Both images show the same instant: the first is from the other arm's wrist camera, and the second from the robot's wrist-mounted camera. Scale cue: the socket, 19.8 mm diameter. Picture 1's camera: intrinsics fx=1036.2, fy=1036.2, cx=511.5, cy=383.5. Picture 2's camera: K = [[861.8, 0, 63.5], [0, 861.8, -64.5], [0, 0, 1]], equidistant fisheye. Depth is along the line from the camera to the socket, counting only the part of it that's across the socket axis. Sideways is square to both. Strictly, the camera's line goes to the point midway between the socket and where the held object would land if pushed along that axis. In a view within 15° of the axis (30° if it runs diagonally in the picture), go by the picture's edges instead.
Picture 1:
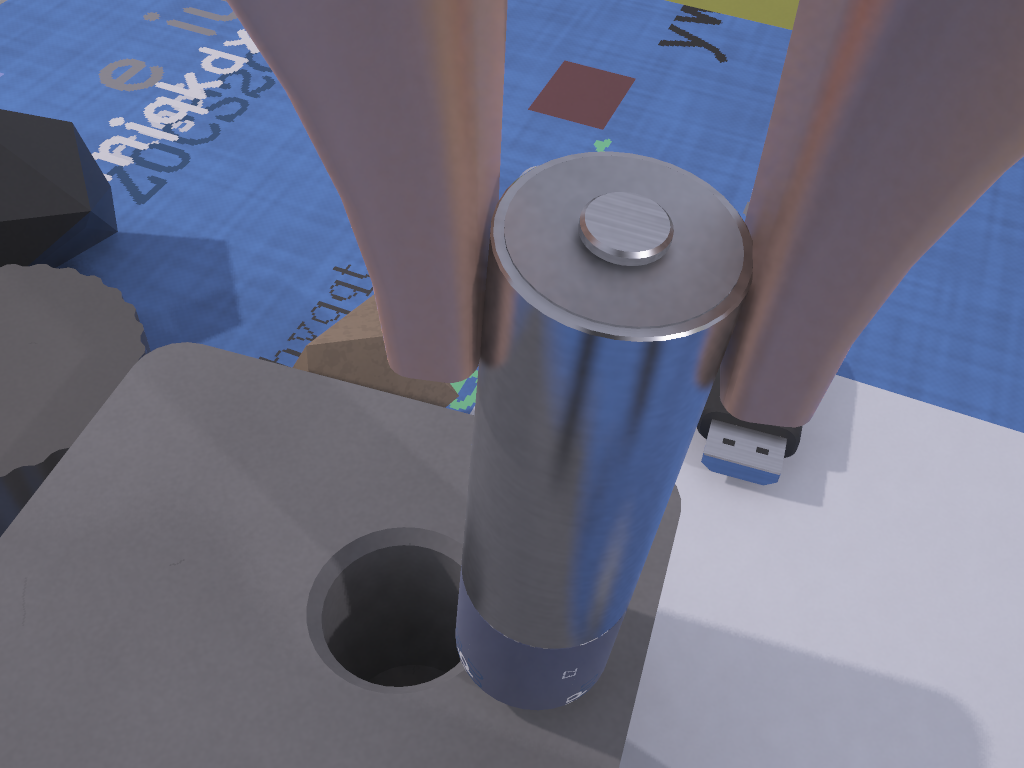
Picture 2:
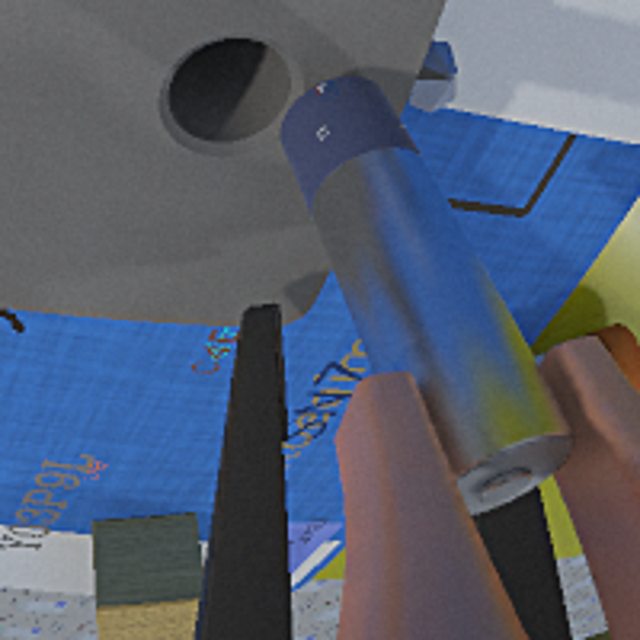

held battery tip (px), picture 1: (533, 635)
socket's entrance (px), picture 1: (401, 605)
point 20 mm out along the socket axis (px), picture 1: (394, 510)
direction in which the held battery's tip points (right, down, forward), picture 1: [-0.08, 0.61, 0.79]
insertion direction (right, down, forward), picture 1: [-0.04, 0.67, 0.74]
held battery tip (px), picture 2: (334, 121)
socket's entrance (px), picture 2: (232, 98)
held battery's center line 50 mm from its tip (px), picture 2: (457, 378)
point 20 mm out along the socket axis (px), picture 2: (259, 178)
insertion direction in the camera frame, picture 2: [-0.02, -0.39, 0.92]
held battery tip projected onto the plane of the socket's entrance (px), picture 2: (329, 110)
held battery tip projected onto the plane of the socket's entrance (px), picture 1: (531, 647)
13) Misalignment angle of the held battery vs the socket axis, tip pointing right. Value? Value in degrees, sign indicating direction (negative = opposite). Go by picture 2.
-0.8
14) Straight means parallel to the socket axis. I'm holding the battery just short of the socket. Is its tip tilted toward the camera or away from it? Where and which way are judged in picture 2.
Toward the camera.
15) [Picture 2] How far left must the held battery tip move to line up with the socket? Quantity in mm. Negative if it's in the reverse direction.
13.4
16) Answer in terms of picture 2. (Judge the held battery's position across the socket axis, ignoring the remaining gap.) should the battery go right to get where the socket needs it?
no
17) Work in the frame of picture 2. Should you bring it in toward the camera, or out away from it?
In toward the camera
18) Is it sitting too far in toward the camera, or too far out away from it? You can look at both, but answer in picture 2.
Too far out away from it
